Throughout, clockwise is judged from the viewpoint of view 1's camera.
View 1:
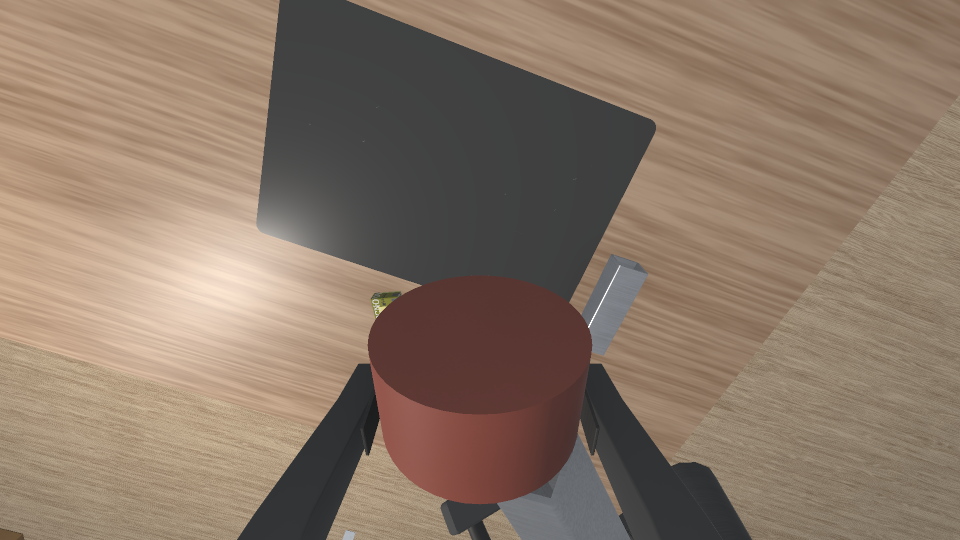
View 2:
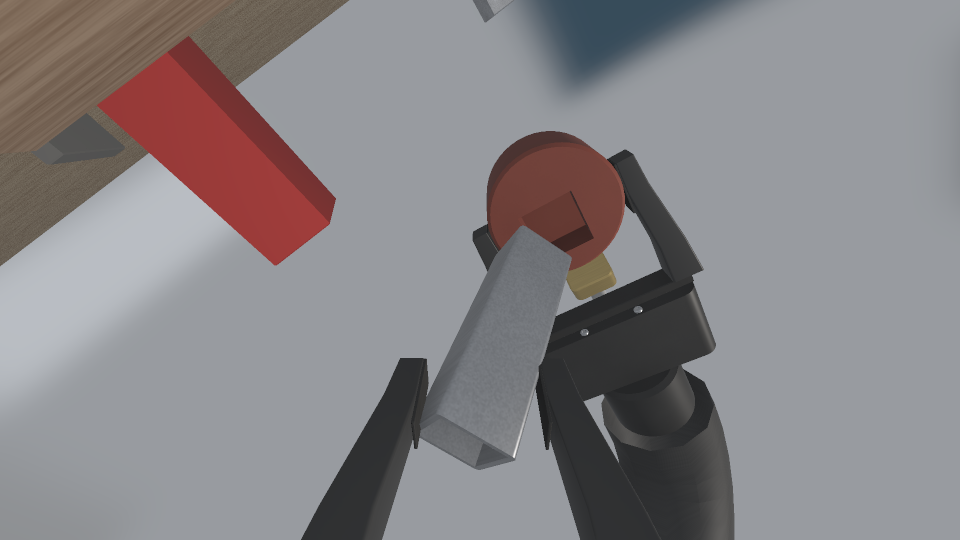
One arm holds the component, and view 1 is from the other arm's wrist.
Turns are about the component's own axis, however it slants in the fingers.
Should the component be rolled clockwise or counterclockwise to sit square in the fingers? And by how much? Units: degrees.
clockwise, 27°
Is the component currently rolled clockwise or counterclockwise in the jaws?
counterclockwise
